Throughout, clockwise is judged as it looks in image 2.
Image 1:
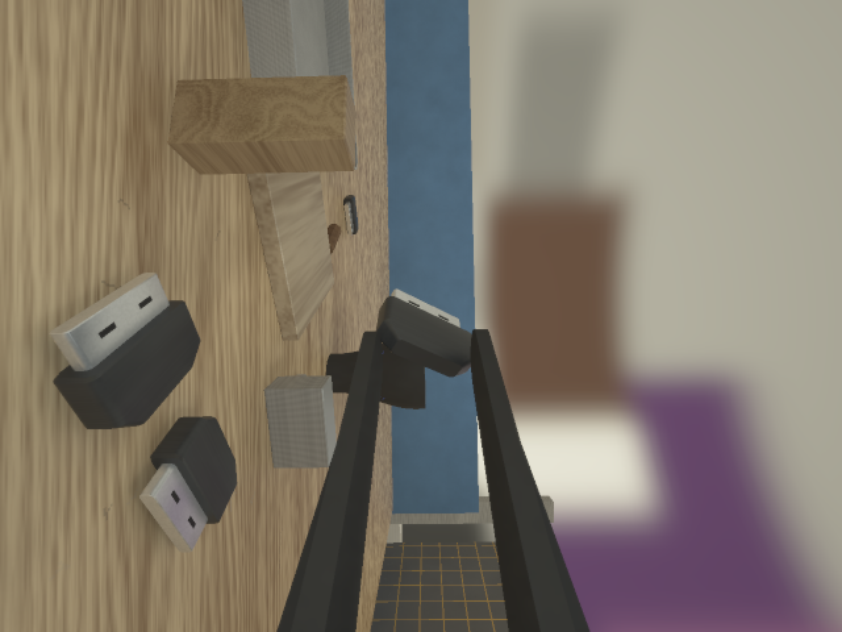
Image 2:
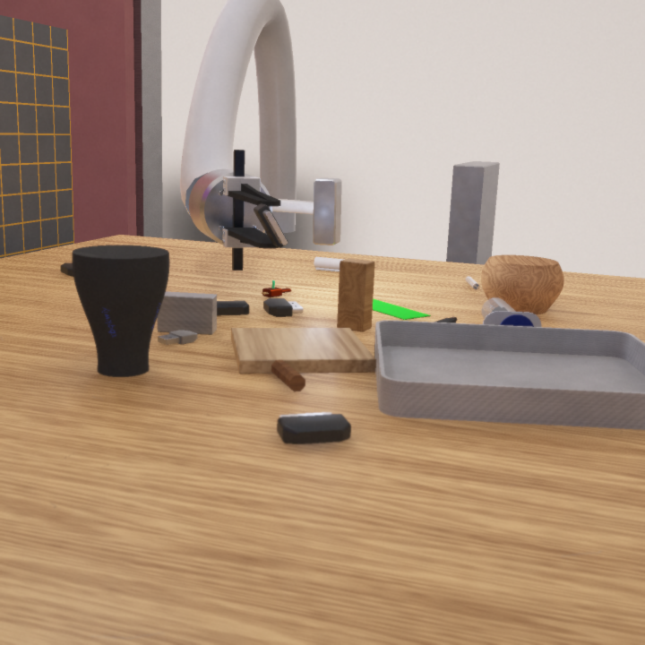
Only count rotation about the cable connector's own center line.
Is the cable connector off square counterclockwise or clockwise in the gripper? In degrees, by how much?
counterclockwise, 32°
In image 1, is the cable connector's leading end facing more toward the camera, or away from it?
away
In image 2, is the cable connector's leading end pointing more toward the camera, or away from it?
toward
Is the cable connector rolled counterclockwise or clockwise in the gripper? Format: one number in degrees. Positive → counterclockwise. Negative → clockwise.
+32
